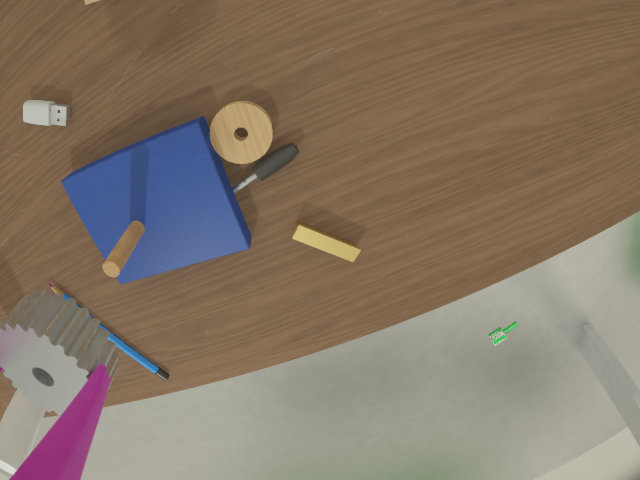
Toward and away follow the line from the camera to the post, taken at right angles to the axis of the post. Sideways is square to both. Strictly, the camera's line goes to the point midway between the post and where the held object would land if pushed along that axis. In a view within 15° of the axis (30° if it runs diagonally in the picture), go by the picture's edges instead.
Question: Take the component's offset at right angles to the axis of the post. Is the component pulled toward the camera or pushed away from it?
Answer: pushed

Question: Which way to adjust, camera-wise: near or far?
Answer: Near.

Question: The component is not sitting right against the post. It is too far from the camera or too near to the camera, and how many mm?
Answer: Too far from the camera, by 7 mm.

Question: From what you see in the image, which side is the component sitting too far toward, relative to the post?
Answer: The left

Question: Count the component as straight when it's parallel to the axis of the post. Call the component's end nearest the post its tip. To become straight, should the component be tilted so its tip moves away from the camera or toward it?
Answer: It should be tilted so its tip moves toward the camera.

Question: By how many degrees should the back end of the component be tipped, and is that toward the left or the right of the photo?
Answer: 4°, toward the right.

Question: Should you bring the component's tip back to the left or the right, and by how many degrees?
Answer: The left, 4°

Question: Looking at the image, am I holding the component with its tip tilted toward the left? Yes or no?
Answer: No
